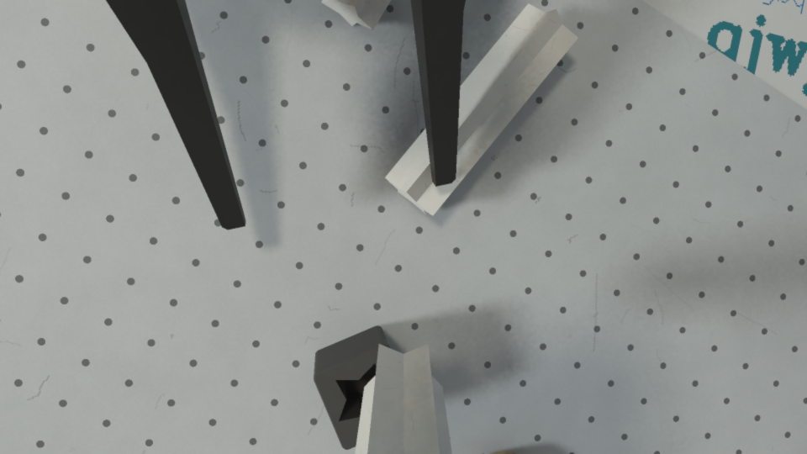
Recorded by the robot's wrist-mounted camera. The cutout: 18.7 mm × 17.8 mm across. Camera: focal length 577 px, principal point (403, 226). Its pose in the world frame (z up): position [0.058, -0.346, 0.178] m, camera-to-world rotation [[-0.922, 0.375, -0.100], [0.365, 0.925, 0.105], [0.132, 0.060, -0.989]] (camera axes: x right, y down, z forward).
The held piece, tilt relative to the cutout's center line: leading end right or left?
right
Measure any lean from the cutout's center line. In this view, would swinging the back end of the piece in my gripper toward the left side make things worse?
Yes
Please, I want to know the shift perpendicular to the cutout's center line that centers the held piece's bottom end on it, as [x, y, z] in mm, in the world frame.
[11.6, 10.4, 0.0]
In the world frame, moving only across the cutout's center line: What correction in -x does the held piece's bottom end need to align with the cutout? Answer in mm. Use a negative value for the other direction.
-11.6
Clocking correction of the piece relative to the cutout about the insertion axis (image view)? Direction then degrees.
CCW 21 deg
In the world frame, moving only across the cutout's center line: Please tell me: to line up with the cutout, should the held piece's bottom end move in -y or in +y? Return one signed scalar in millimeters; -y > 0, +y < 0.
-10.4
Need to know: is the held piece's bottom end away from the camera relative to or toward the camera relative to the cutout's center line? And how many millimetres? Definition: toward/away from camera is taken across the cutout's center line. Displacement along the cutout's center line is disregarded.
toward, 11.6 mm
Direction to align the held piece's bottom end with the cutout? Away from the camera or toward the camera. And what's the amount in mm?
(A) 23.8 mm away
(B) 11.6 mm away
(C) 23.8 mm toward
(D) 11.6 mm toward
B
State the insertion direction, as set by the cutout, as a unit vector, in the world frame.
[0.00, 0.00, -1.00]
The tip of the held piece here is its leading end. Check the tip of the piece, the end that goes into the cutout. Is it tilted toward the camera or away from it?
Toward the camera
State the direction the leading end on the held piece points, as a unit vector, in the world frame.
[-0.17, -0.08, -0.98]
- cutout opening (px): (366, 397)
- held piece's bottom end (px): (403, 375)
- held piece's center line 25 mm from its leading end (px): (403, 435)
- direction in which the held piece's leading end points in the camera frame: [0.00, -0.20, 0.98]
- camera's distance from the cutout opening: 16.5 cm
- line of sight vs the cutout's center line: 20°
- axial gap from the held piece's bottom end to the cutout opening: 25.1 mm
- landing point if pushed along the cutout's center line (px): (391, 346)
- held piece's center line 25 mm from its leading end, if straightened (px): (421, 417)
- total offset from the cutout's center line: 15.6 mm
